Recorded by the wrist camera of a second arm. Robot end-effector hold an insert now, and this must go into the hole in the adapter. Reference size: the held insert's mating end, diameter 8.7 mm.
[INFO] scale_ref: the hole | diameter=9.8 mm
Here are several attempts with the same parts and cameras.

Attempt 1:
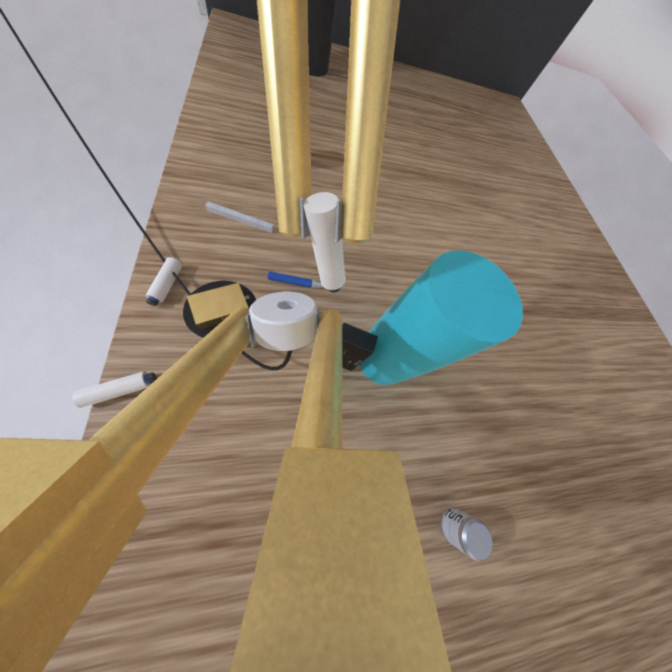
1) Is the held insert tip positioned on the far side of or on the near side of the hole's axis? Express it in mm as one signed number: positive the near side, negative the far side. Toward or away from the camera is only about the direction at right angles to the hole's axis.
-16.7

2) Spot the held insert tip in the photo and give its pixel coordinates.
[334, 286]

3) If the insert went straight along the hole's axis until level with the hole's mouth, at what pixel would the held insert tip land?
[334, 290]

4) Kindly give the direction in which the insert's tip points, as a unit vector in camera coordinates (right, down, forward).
[0.10, 0.48, 0.87]

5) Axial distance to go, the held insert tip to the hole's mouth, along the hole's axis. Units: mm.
2.0 mm

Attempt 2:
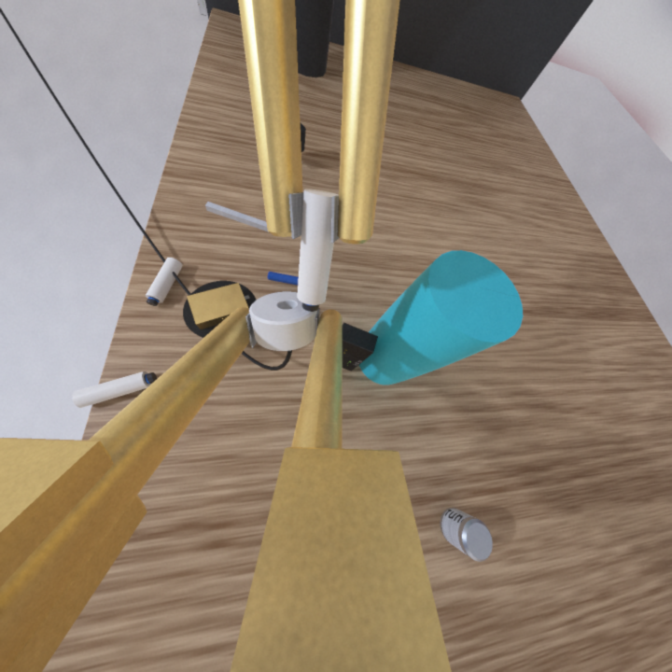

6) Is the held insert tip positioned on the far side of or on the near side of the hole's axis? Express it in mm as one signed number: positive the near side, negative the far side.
5.5

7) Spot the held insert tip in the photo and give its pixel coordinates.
[310, 307]

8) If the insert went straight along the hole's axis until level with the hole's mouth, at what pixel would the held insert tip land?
[310, 308]

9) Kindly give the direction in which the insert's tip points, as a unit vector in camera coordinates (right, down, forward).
[-0.16, 0.78, 0.61]

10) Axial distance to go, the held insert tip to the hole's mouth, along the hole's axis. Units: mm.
0.7 mm

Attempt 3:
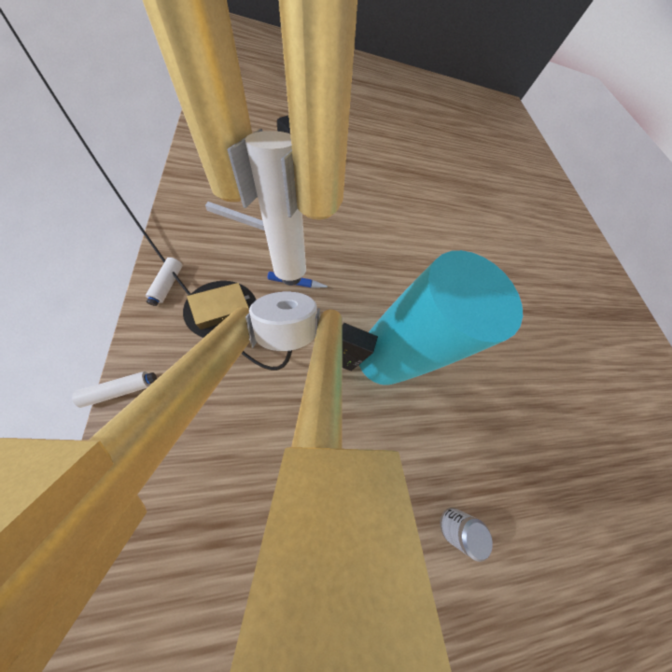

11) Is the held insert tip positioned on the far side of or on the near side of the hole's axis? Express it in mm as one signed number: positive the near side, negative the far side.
7.5

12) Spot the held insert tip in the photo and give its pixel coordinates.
[291, 279]

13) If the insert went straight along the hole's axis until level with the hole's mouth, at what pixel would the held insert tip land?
[294, 311]

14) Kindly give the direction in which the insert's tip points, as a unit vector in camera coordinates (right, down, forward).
[-0.05, 0.56, 0.83]

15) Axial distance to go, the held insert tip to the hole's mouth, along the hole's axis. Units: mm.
16.6 mm

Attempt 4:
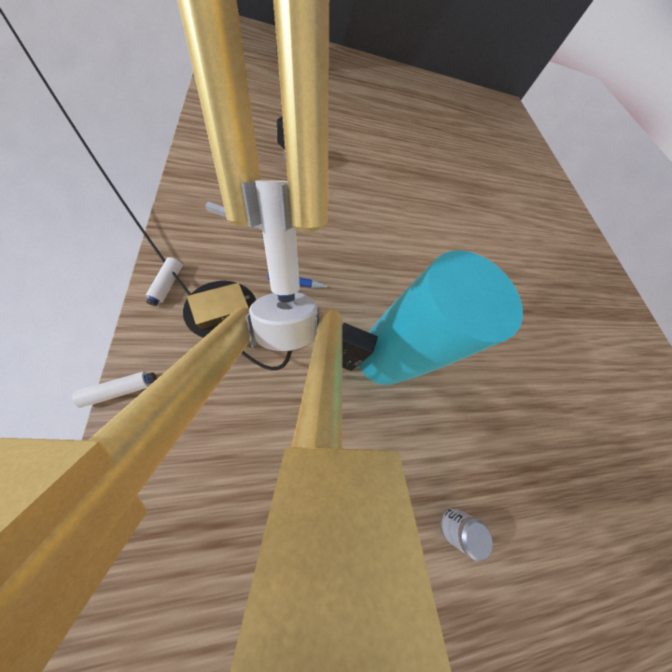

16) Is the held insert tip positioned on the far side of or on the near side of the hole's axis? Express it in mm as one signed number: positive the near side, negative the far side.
0.0

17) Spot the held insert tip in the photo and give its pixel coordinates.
[286, 298]

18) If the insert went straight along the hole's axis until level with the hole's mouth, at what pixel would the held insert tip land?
[287, 304]

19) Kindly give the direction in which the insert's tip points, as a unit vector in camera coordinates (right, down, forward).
[-0.03, 0.81, 0.59]

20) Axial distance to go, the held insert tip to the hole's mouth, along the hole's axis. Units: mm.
3.2 mm

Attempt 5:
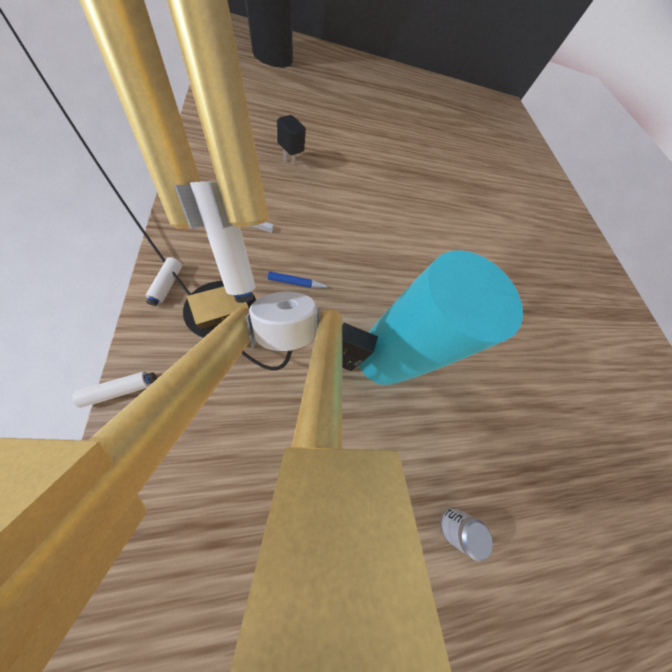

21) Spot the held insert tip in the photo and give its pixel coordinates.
[244, 299]

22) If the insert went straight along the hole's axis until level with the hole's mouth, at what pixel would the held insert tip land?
[245, 303]

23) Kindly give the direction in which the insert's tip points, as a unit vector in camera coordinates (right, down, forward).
[0.05, 0.84, 0.54]

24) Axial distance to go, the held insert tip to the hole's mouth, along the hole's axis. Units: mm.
2.3 mm

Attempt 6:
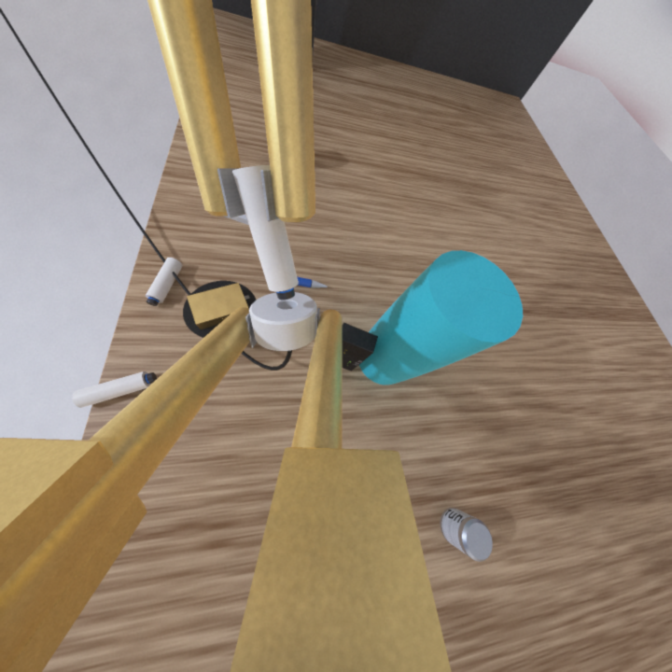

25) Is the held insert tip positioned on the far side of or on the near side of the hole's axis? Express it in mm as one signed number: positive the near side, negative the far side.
6.1

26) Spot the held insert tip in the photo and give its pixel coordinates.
[286, 296]

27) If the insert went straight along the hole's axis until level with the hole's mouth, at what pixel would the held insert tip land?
[288, 310]

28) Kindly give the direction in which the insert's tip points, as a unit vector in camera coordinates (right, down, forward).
[0.13, 0.83, 0.55]

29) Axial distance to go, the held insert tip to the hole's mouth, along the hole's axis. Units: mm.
7.6 mm

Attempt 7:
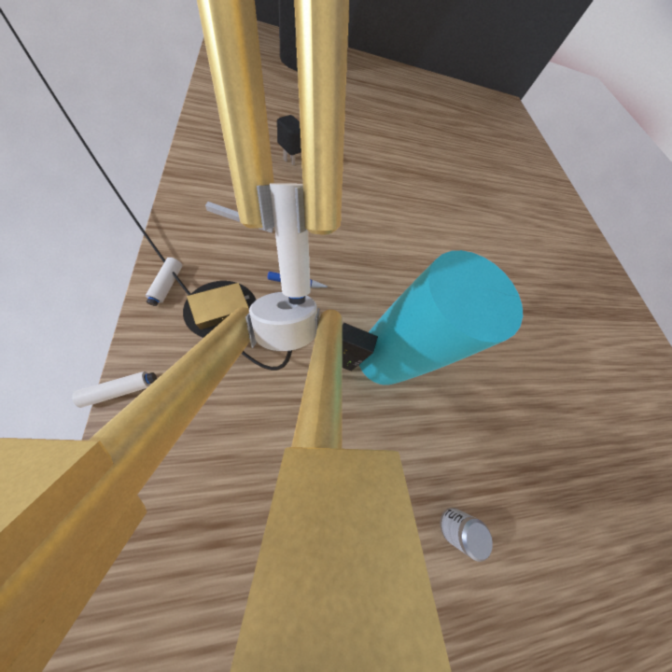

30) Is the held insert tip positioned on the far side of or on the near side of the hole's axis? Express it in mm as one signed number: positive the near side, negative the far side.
1.6

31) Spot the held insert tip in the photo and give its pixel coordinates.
[297, 301]

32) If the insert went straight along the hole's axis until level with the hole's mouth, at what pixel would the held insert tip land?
[297, 305]

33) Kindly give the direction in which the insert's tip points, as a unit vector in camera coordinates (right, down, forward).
[-0.03, 0.81, 0.58]

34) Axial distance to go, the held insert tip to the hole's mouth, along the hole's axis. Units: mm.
2.4 mm

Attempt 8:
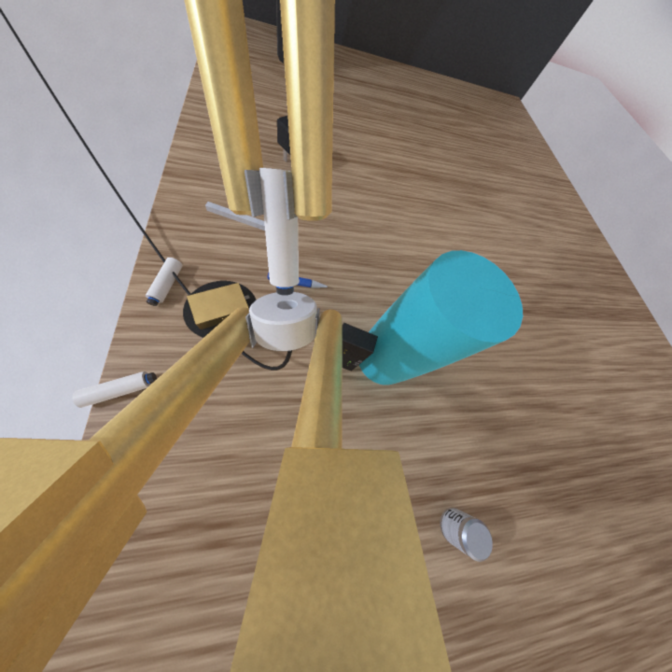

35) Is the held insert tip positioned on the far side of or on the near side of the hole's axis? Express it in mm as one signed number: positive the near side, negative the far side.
-0.3

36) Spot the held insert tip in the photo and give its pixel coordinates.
[285, 292]

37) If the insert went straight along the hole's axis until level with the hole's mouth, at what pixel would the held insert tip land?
[286, 304]

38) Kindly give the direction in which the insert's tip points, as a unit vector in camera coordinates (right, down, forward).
[-0.08, 0.82, 0.56]

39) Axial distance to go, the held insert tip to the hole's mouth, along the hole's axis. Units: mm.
6.9 mm
